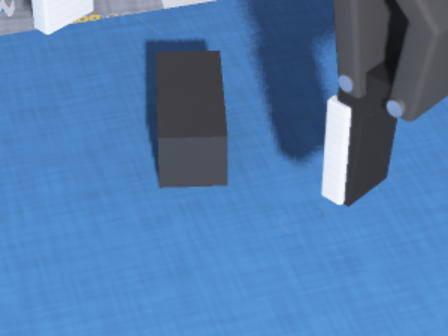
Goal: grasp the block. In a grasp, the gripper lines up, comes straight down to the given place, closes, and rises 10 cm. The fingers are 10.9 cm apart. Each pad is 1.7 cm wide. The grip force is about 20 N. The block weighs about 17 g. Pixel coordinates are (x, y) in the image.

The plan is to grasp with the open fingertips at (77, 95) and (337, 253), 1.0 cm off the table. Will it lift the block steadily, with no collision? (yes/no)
no
